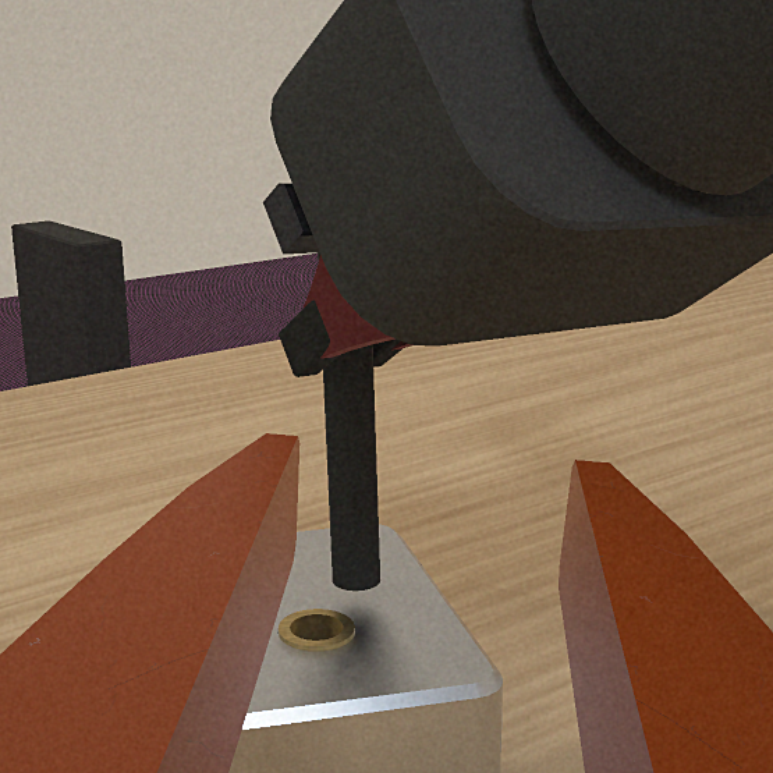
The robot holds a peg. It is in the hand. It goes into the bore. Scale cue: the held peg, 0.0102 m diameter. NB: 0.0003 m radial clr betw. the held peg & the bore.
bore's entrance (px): (316, 627)
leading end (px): (356, 580)
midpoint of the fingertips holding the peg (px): (330, 350)
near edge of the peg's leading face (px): (357, 590)
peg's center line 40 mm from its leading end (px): (349, 398)
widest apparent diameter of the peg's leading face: 48 px
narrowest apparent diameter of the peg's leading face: 20 px
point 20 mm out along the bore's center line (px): (314, 536)
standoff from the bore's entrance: 4 mm
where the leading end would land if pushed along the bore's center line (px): (356, 597)
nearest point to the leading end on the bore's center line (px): (316, 609)
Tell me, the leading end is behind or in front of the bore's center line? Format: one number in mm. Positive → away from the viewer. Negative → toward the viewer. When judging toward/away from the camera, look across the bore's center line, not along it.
13
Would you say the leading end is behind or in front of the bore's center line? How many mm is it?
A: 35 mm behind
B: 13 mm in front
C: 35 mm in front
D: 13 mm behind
D
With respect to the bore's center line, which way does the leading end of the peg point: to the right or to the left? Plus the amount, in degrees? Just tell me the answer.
right, 1°
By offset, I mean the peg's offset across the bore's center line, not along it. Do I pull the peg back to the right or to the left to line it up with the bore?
left
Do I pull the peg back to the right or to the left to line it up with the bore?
left
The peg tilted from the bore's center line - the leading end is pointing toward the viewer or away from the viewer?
toward
